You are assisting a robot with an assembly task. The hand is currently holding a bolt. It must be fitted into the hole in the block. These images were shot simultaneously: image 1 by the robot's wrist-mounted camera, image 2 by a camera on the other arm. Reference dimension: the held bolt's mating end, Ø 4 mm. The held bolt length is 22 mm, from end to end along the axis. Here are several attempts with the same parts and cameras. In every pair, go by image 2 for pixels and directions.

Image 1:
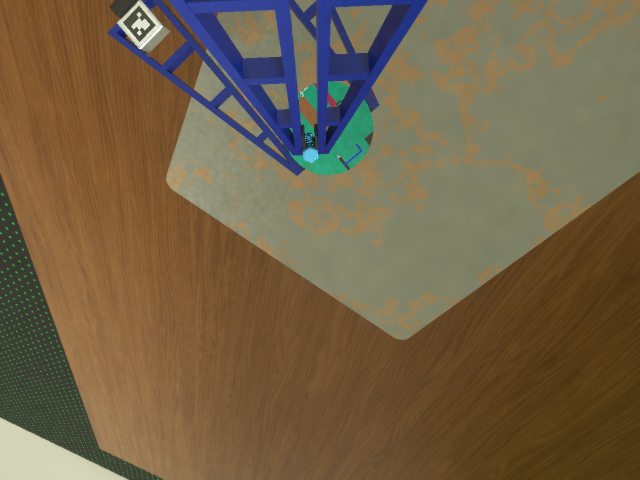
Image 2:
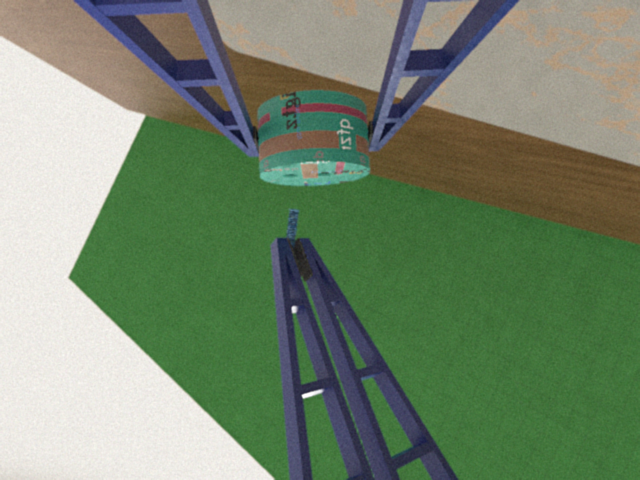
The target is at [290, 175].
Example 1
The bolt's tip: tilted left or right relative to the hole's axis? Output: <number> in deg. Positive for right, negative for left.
9.4

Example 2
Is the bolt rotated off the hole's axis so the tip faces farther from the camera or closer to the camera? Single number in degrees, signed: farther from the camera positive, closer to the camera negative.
-15.6

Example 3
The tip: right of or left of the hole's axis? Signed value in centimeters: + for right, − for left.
0.1

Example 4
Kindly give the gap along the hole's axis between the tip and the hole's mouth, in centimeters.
1.5

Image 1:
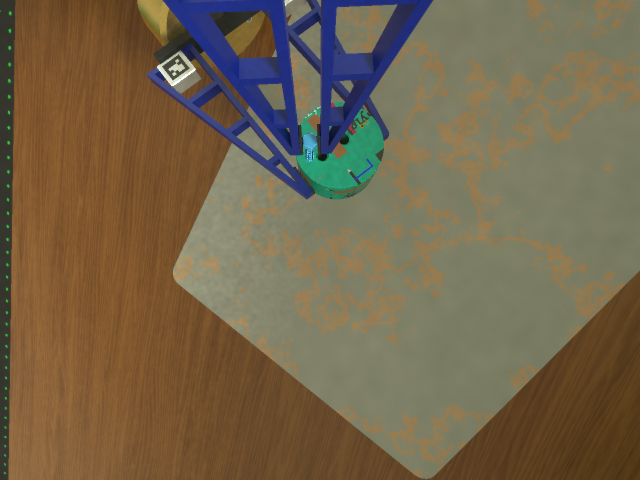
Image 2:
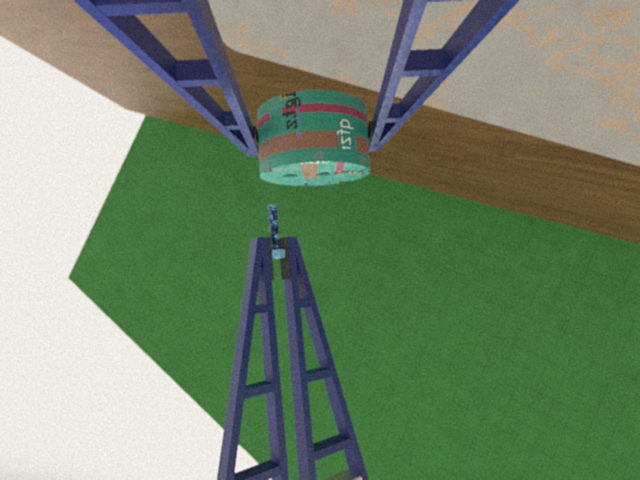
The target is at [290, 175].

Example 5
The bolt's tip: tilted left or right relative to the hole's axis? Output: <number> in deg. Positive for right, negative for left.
-2.2

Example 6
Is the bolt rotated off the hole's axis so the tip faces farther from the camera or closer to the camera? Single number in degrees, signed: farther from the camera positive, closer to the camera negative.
0.5

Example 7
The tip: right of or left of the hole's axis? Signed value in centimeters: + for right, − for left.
-0.8

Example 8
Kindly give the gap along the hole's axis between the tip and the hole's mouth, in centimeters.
1.2

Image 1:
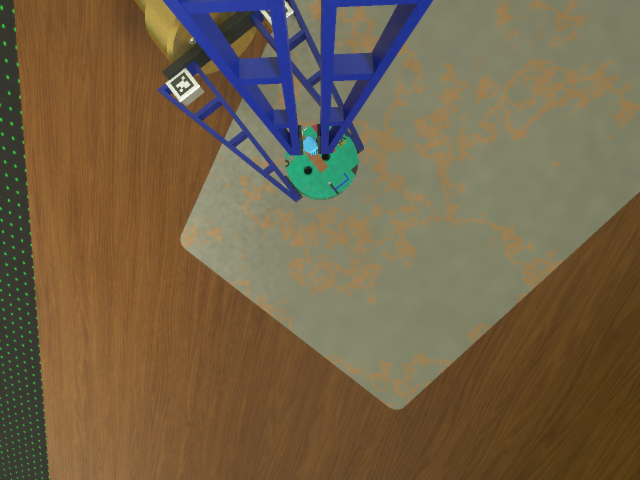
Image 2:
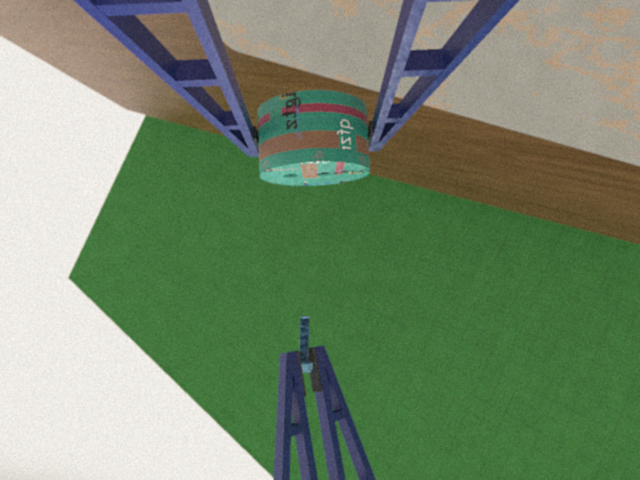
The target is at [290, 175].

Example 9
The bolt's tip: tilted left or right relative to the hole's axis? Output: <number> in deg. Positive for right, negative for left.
4.0

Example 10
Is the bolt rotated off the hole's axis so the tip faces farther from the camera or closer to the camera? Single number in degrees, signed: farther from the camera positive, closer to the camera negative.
0.5

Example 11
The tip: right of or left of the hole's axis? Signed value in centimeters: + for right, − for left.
0.3

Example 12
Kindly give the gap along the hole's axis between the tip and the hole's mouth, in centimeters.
5.8

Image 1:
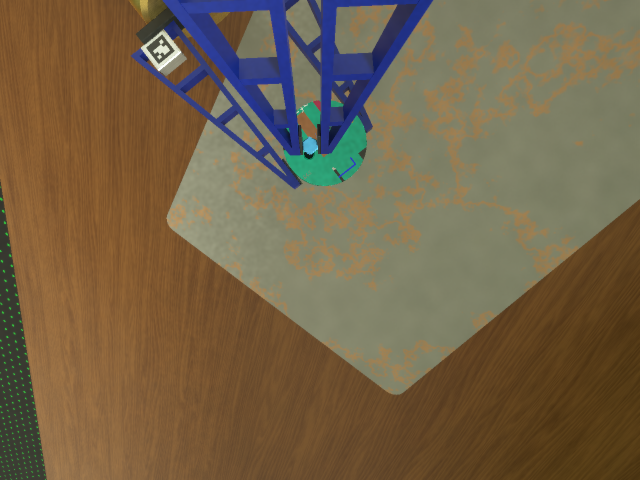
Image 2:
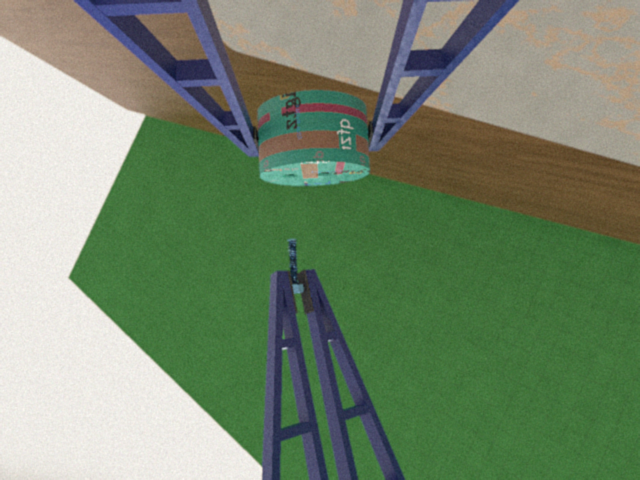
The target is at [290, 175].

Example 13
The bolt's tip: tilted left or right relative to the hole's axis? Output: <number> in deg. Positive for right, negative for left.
0.0

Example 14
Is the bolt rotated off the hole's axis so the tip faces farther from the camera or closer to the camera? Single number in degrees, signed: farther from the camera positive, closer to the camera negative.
0.0

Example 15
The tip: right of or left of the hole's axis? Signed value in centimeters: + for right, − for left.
0.0

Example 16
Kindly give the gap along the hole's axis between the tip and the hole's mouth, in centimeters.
2.6
